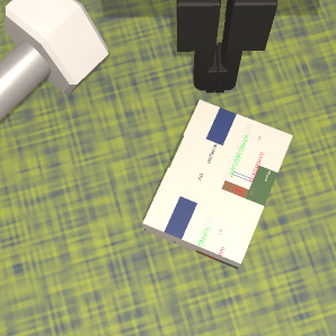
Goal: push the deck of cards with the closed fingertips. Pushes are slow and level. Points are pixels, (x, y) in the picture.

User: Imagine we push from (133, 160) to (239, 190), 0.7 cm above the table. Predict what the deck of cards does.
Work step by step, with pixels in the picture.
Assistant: In the picture, it goes mostly right.
The center of mass is at (218, 183).
The push's line passes through the center of mass.
Pushing right, through the center of mass, slides it with almost no turn.
Answer: It slides along with almost no turn.
